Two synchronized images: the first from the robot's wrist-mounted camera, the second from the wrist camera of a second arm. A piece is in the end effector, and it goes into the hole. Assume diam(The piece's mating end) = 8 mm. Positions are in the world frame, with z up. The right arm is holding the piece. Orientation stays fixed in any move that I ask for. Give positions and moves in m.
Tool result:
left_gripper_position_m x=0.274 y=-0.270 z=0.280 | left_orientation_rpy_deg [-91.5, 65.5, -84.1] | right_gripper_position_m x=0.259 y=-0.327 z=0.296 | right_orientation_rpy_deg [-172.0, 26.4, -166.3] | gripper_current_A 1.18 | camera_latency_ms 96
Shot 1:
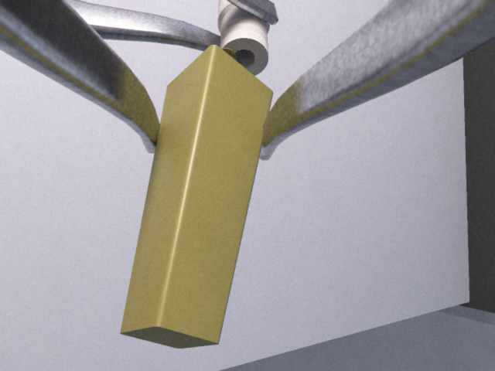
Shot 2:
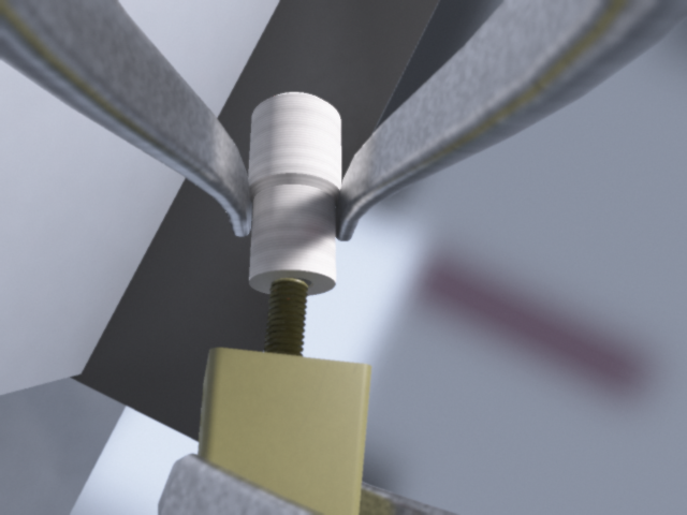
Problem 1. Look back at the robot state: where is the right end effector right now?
x=0.259 y=-0.327 z=0.296
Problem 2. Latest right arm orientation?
[-172.0, 26.4, -166.3]
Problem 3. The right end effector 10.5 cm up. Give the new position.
x=0.259 y=-0.327 z=0.401
